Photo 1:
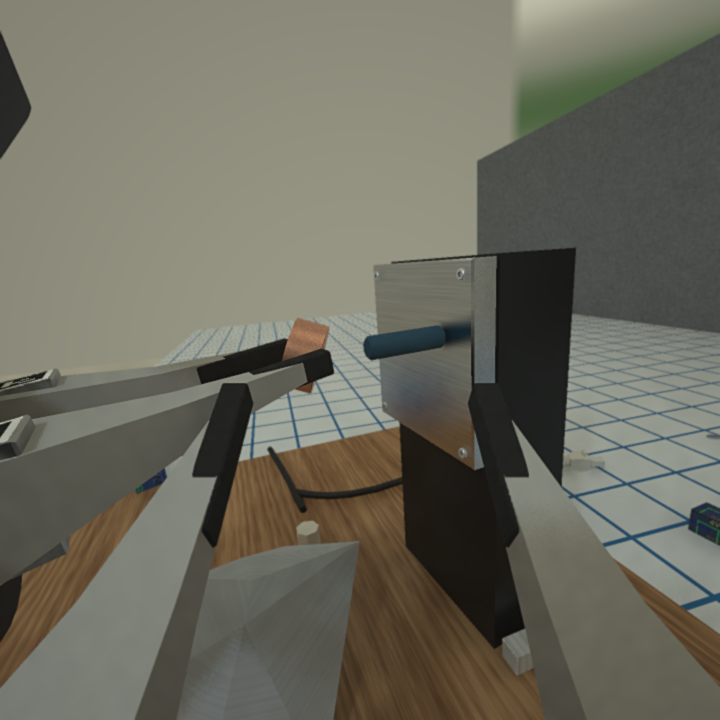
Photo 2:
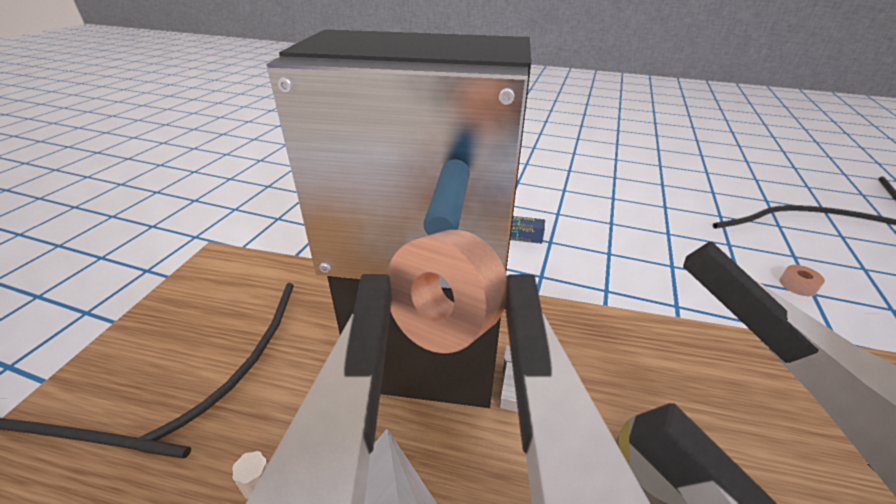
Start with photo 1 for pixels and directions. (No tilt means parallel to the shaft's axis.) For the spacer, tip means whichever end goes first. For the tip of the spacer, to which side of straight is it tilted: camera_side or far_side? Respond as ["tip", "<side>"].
["tip", "camera_side"]
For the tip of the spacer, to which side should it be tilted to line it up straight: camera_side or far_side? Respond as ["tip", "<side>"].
["tip", "far_side"]
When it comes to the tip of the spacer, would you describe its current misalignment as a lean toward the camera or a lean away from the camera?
Toward
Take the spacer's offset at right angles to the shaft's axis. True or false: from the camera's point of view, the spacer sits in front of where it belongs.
True
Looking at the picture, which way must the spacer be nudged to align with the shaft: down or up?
Up
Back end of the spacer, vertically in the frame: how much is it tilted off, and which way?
25°, up
